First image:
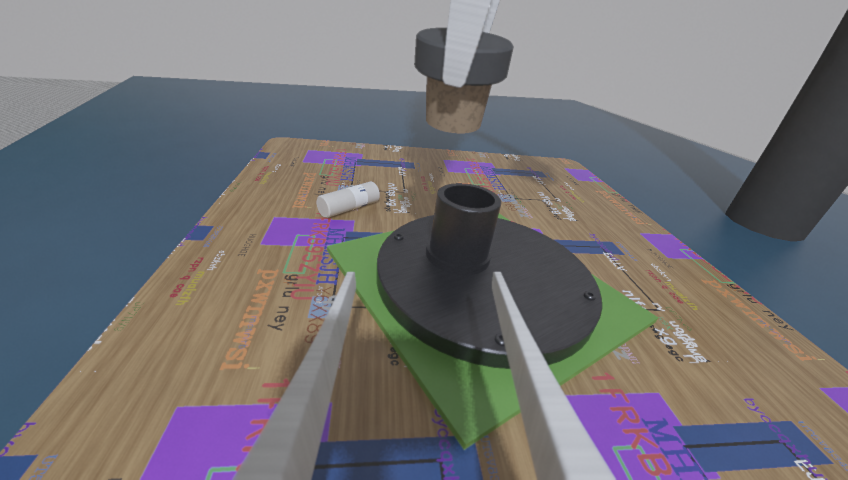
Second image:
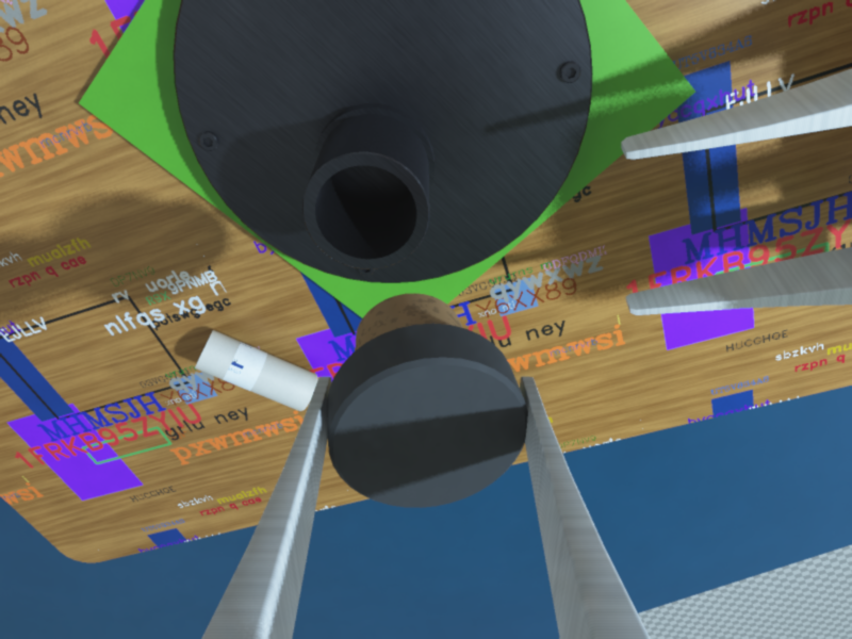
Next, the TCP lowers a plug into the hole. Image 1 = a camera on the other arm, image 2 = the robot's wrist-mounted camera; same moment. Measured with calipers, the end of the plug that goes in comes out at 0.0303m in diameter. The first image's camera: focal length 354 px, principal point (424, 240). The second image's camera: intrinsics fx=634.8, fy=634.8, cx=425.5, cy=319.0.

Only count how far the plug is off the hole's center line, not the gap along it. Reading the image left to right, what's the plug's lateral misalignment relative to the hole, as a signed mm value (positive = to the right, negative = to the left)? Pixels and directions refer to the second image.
+15 mm
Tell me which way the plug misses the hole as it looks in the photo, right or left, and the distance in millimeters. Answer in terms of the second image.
Right, 15 millimeters
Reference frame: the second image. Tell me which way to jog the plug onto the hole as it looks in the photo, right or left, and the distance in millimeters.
Left, 15 millimeters
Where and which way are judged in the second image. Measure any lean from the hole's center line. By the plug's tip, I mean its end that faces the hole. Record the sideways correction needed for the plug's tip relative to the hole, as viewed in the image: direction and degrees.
Right, 8°
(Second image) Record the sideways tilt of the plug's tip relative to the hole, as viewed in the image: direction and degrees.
Left, 8°
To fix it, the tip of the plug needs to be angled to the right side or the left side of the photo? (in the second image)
It needs to be angled to the right side.
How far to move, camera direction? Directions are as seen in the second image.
13 mm toward the camera.
